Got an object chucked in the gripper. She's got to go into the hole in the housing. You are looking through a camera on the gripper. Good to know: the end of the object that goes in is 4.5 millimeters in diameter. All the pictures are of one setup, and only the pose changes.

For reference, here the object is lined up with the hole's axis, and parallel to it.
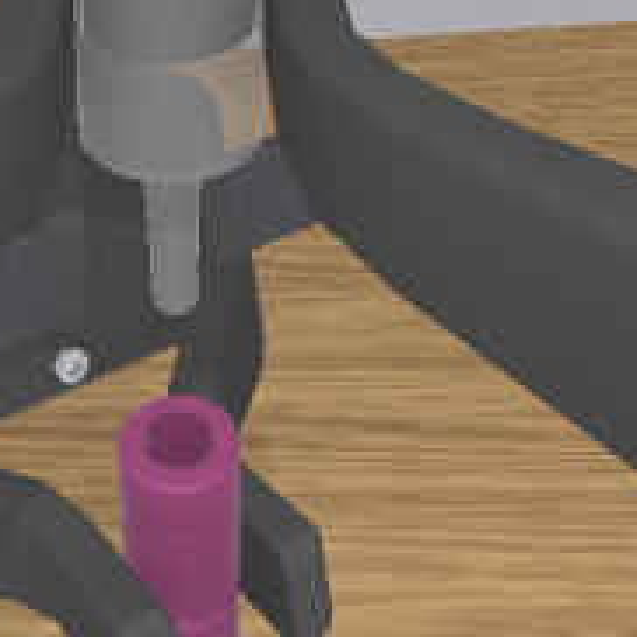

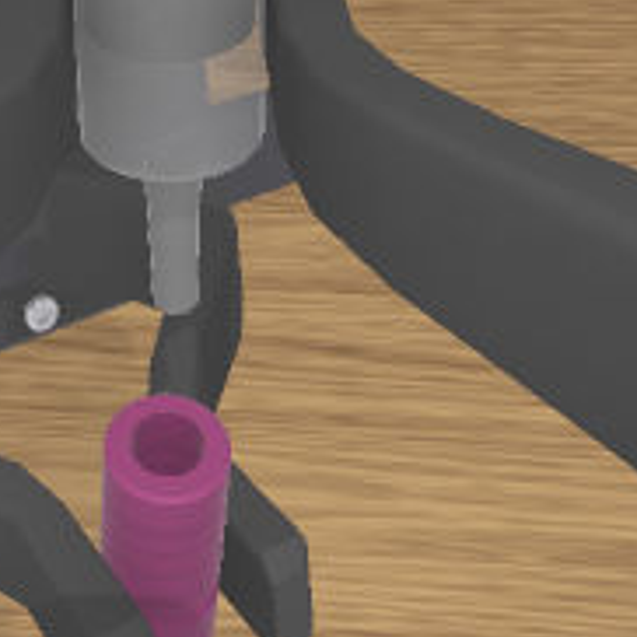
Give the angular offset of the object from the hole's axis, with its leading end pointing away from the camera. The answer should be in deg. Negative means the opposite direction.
-4.3

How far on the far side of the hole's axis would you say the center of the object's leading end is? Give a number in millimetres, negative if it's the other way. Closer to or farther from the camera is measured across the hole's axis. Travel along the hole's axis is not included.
4.5

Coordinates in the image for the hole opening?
[167, 443]

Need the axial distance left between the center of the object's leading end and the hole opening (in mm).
11.4

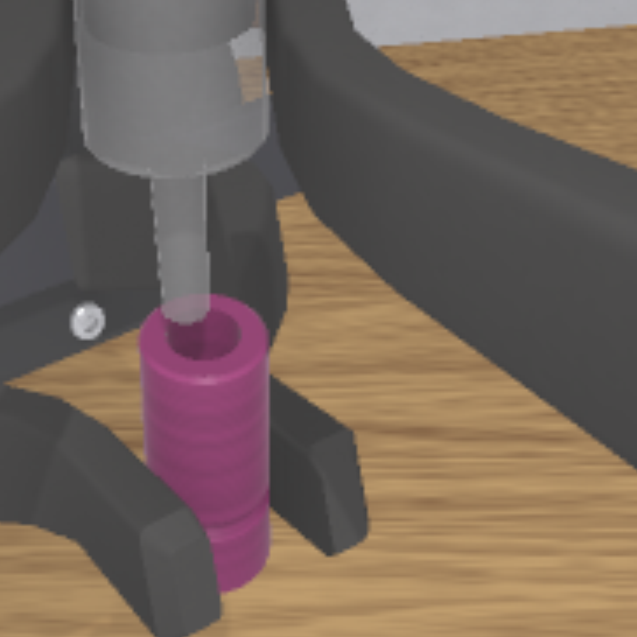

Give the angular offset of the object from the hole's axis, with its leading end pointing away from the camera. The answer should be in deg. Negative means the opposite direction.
-1.8

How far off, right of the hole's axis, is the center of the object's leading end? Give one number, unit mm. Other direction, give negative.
-1.4

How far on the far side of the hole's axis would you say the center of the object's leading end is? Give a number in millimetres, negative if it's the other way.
-0.4

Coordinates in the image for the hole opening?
[203, 333]

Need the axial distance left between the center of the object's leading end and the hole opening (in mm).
2.8

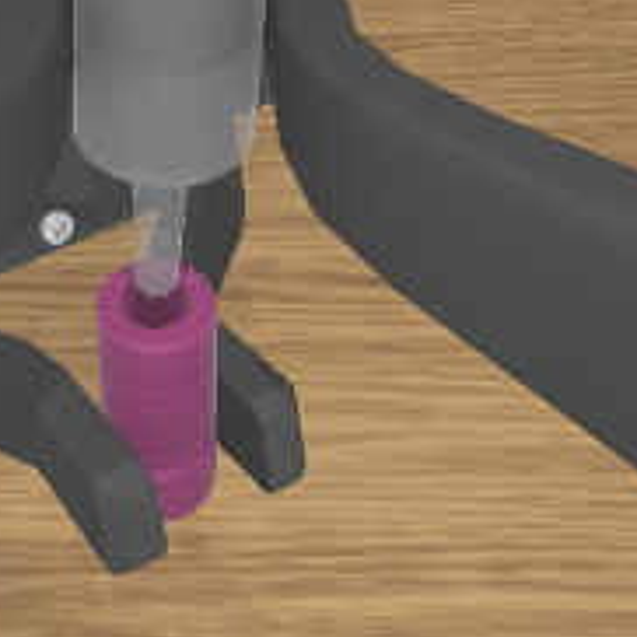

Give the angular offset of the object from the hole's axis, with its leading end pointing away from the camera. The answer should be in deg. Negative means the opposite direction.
0.3

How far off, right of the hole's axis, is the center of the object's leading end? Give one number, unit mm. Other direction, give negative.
0.1

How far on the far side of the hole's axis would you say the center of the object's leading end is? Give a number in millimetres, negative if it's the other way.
-2.2

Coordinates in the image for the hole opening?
[155, 300]

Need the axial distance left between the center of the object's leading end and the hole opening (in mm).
4.6

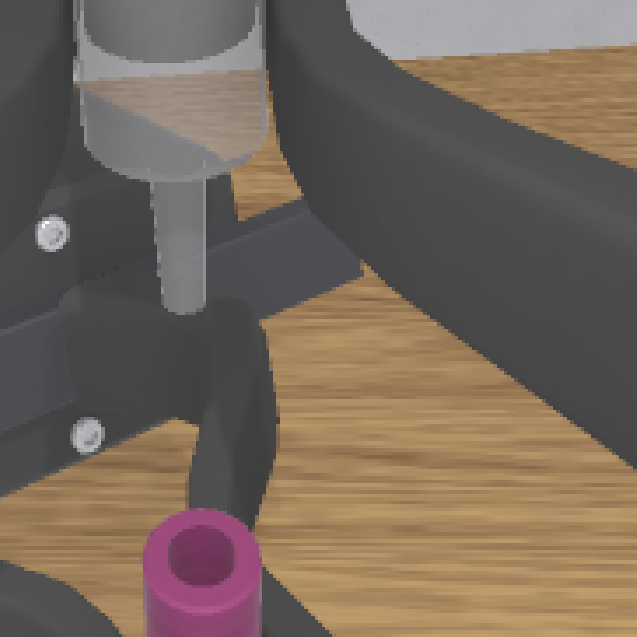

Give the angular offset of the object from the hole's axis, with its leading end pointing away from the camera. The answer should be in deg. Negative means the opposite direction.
0.0

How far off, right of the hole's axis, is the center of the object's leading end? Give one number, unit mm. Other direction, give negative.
-1.2

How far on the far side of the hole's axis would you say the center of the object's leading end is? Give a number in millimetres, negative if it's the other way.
1.2

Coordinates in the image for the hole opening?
[202, 555]

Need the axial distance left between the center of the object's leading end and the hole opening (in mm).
27.1

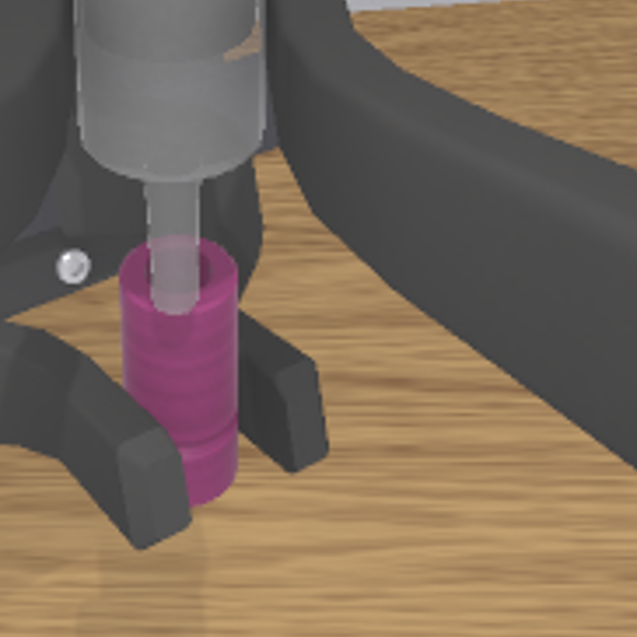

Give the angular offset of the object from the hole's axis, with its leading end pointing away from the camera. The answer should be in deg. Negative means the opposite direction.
-0.1

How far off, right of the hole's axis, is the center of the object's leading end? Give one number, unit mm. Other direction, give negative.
-0.3

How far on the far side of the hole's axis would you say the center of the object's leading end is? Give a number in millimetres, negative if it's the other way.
-7.5

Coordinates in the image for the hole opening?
[178, 270]

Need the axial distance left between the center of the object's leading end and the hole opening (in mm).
3.2

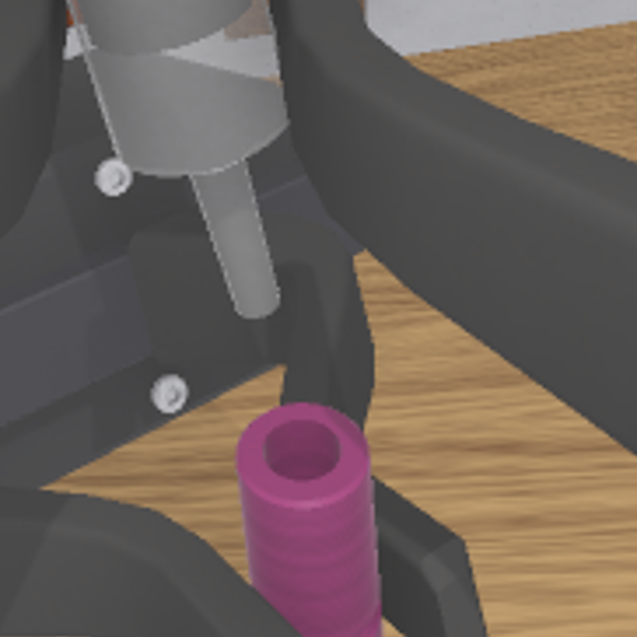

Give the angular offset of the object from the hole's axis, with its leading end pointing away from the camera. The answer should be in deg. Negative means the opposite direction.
-3.2

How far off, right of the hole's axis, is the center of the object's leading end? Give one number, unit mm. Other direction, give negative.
-2.3

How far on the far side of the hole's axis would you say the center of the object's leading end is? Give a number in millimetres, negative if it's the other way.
4.4

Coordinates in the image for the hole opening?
[301, 449]

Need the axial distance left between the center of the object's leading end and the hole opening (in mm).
10.6

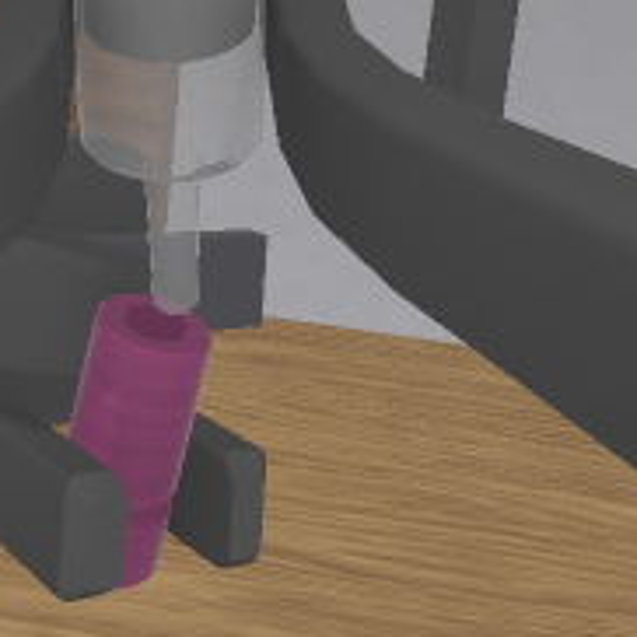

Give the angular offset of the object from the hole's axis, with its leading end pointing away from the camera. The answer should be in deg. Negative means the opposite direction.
15.8

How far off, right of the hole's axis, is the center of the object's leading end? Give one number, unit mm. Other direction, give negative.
1.2

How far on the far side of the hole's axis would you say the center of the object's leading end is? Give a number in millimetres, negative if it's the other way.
-7.9

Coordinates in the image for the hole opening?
[155, 321]

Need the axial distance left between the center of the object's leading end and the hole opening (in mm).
6.3
